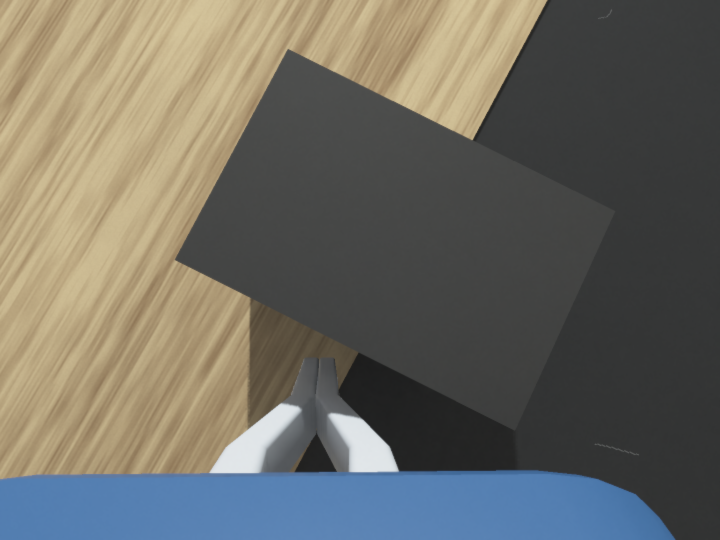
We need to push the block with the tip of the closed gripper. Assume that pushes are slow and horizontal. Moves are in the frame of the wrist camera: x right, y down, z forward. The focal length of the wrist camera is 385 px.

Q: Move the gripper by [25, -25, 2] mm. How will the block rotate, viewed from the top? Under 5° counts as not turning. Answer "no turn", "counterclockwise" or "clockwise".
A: counterclockwise

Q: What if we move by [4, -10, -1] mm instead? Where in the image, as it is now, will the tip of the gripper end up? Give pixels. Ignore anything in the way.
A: [332, 347]

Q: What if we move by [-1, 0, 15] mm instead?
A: [322, 365]

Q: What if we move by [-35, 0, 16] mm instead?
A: [228, 365]

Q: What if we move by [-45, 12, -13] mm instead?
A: [159, 431]

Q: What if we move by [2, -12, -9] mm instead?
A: [324, 345]
